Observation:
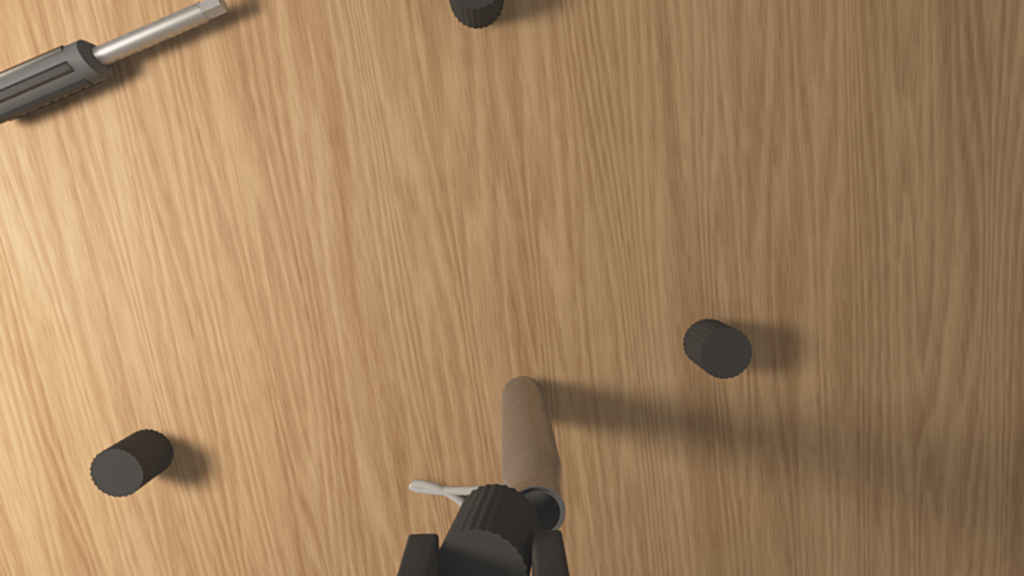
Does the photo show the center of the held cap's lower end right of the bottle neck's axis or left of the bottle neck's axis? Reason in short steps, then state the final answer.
Leading end at (499,521), bottle neck at (536,513)
Gap along the axis ≈ 4.0 mm
Pushed straight on, it lands at (499,513)
Its miss has a component of 37.5 px left
Scale that way ≈ 2.94 px/mm
Offset = 37.5 / 2.94 = 12.8 mm
=> Left
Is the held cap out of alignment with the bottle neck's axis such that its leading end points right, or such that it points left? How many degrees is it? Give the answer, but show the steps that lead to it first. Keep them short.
Leading end at (499,521)
20 mm back along its center line: (484,564)
If it were straight, that would be at (498,564)
The difference has a component of 14.4 px left
At about 3.44 px/mm, that's 14.4 / 3.44 = 4.2 mm
Its rear end leans asin(4.2 / 20) = 12° that way, so its leading end points right
=> Right, 12 deg
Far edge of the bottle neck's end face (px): (537,539)
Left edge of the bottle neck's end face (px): (507,514)
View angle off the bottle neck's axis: 34 deg
